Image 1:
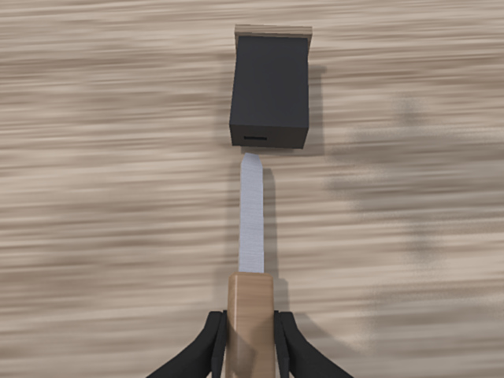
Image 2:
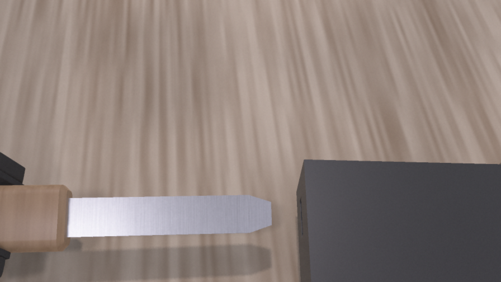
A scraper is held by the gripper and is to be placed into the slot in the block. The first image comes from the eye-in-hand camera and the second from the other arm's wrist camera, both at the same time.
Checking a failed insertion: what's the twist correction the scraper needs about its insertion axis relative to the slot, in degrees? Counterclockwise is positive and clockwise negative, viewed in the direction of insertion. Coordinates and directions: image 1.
21.1°
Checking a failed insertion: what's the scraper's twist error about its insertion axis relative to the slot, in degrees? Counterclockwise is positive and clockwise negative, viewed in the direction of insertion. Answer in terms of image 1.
-21.1°
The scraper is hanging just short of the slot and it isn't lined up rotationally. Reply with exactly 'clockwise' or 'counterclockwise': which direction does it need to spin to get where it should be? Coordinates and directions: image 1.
counterclockwise
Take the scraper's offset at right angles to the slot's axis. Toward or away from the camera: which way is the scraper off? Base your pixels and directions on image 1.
Away from the camera
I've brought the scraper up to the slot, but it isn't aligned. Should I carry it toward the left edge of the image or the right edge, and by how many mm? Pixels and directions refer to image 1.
The right edge, 2 mm
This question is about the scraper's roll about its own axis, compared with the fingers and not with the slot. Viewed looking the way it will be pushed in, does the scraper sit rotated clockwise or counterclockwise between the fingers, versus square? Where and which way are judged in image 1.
clockwise
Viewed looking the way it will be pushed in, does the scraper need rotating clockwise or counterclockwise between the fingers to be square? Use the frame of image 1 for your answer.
counterclockwise
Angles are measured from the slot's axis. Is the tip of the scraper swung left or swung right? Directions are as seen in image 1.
It's swung left.
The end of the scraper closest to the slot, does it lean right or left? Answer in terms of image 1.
It leans left.
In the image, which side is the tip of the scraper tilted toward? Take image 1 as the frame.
Left
